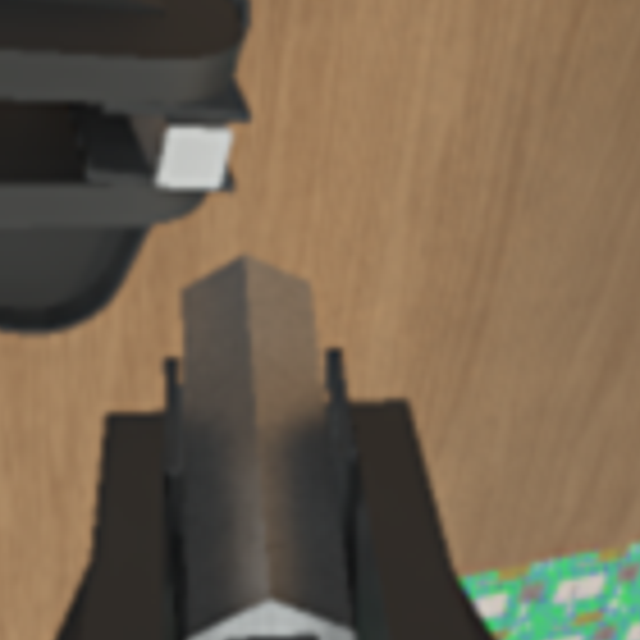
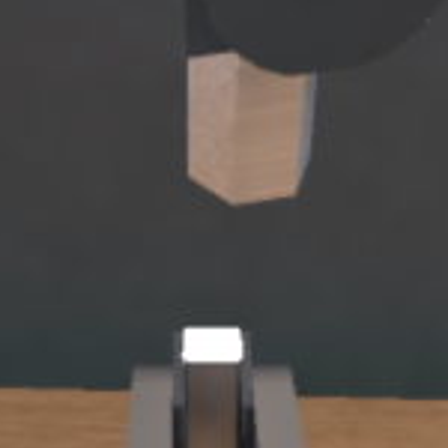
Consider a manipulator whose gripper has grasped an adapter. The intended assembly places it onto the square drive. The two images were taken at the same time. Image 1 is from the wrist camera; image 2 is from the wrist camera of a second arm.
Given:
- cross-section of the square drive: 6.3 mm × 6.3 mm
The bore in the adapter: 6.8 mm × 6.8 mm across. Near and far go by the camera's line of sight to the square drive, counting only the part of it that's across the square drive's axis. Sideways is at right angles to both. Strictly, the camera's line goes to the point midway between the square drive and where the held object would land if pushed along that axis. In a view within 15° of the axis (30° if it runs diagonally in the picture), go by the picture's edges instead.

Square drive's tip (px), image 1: (194, 158)
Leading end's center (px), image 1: (246, 315)
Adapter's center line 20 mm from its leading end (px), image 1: (256, 452)
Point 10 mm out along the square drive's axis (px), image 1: (220, 213)
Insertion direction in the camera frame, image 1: [-0.24, -0.64, 0.73]
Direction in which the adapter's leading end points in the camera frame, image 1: [-0.02, -0.63, 0.78]
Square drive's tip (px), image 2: (212, 344)
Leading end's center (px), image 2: (248, 168)
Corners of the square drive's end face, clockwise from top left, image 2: (184, 329), (238, 329), (240, 359), (184, 359)
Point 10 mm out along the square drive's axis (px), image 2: (213, 266)
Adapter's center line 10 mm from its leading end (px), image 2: (252, 83)
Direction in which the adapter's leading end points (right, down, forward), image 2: [0.00, 0.64, 0.77]
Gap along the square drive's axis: 21 mm
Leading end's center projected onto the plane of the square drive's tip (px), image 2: (243, 343)
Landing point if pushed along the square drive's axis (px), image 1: (189, 190)
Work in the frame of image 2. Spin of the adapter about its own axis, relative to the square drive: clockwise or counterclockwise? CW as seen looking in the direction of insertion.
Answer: Counterclockwise
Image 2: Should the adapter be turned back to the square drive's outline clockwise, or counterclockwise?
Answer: clockwise
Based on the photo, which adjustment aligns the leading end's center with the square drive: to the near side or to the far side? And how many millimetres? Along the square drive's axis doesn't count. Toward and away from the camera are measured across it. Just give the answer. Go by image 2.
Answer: 0 mm
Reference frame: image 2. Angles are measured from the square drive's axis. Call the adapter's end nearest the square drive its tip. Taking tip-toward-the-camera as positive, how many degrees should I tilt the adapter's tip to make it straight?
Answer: 13 degrees
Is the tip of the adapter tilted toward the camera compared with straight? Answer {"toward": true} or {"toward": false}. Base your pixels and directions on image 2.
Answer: {"toward": false}
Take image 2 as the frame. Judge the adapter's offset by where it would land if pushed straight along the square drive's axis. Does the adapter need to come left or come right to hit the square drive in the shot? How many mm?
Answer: Left, 4 mm
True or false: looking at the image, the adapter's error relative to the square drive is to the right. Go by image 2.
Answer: True
